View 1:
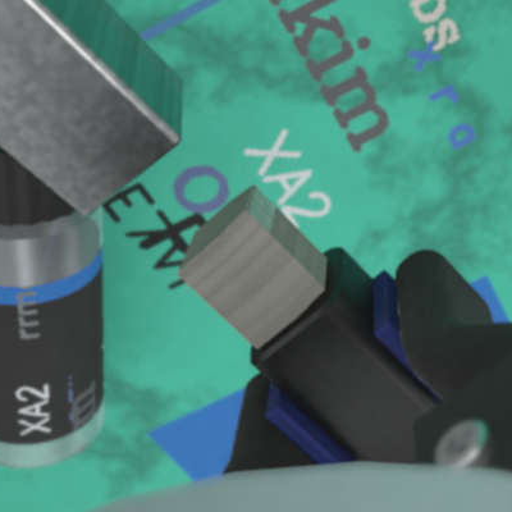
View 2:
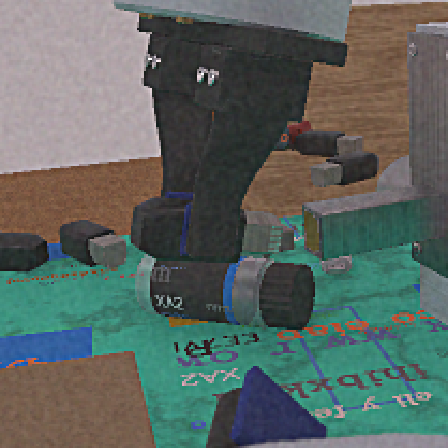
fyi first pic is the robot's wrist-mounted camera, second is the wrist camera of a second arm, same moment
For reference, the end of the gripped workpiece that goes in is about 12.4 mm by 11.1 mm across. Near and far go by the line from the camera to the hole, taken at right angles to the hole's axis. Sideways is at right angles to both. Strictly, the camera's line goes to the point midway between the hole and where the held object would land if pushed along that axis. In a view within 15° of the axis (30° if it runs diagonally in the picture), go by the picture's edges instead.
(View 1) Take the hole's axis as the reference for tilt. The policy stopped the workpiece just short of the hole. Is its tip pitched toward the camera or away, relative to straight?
Its tip is pitched away from the camera.
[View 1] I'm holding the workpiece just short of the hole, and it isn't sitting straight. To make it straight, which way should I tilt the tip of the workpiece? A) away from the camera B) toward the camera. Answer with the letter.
B
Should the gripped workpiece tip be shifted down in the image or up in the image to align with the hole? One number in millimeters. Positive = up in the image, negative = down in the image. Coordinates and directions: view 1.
0.3
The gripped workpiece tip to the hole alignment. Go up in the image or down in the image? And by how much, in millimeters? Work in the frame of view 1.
Up, 0.3 mm
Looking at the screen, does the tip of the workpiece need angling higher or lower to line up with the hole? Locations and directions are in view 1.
Lower
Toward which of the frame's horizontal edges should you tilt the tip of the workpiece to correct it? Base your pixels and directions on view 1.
Toward the bottom edge
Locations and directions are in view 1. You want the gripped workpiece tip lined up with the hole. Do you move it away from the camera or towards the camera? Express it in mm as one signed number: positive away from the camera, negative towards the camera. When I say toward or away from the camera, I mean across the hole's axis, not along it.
1.5
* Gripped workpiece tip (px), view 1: (217, 224)
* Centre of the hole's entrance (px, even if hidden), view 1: (137, 147)
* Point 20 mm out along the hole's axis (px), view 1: (250, 251)
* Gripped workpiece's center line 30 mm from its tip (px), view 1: (378, 381)
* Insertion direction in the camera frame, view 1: [-0.61, -0.60, -0.52]
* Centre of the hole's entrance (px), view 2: (311, 232)
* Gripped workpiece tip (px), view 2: (273, 234)
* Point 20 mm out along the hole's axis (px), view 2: (254, 242)
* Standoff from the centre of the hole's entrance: 13.3 mm
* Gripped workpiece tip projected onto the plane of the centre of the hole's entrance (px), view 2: (312, 228)
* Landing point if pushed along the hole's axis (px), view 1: (138, 151)
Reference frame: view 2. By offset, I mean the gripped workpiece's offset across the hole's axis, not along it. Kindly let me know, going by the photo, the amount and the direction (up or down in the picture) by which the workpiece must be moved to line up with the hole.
Down, 1.3 mm
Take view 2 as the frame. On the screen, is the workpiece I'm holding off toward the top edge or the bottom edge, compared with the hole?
top
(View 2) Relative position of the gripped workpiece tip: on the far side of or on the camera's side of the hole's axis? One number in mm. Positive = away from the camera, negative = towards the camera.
-0.8
